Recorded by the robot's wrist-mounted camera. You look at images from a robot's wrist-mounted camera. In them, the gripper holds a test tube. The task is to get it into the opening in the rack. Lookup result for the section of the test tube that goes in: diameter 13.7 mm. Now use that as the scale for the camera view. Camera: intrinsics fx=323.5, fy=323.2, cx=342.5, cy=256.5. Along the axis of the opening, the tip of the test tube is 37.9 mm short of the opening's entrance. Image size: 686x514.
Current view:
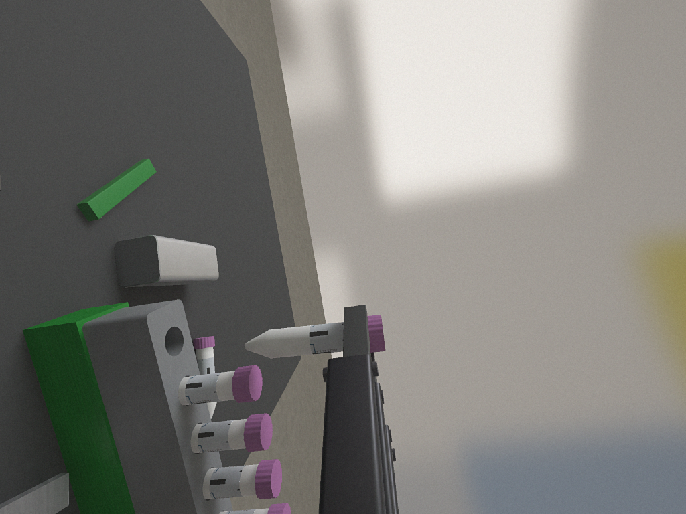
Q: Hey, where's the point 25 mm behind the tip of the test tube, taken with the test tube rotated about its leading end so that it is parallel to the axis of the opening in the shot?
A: (295, 339)

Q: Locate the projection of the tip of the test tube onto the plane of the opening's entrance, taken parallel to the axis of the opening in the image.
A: (175, 355)

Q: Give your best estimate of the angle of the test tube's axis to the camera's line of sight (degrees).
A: 67

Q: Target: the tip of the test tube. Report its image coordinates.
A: (246, 346)

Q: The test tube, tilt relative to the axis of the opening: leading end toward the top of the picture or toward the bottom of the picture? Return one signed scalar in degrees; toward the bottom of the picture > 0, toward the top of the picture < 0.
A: -2

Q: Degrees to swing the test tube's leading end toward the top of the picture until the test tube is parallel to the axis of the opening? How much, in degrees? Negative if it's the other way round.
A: -2

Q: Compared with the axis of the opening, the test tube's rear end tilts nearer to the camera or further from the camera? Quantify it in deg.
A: 1° further

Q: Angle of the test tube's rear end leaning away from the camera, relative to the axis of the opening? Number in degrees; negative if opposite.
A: +1

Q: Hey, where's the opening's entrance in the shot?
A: (174, 341)
